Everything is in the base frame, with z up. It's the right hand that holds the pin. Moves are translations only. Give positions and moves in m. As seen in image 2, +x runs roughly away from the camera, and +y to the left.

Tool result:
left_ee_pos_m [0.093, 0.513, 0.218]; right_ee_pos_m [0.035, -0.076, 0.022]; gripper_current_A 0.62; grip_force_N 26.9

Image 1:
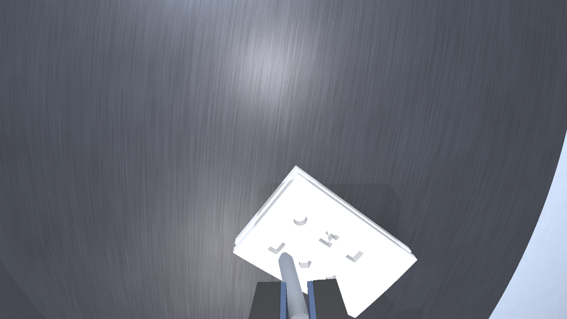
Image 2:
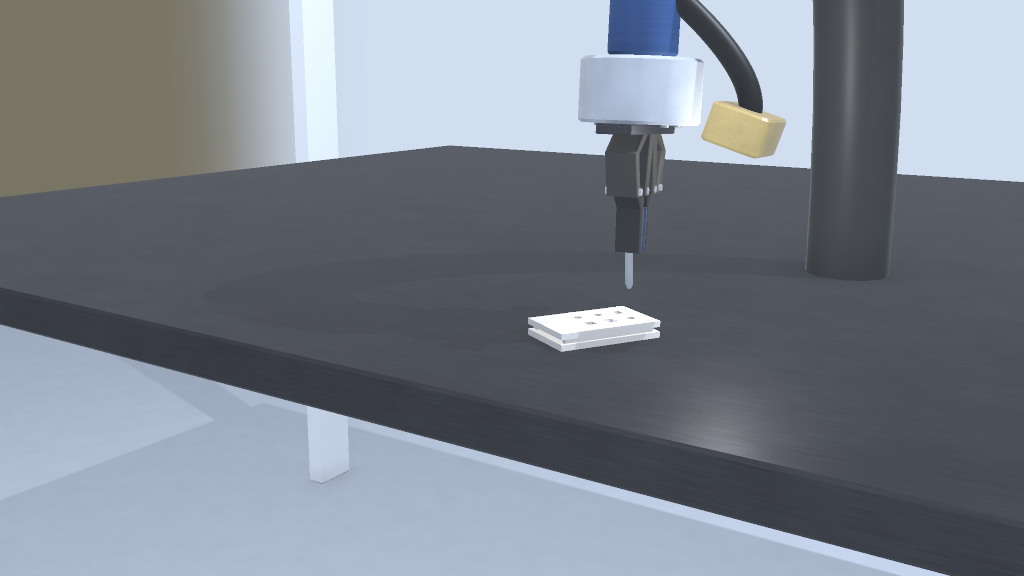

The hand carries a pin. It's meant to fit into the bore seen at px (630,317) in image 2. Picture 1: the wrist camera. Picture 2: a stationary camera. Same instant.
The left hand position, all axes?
[0.093, 0.513, 0.218]

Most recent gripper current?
0.62 A

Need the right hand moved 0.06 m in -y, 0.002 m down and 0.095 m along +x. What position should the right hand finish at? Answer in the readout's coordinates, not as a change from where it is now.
[0.130, -0.136, 0.020]
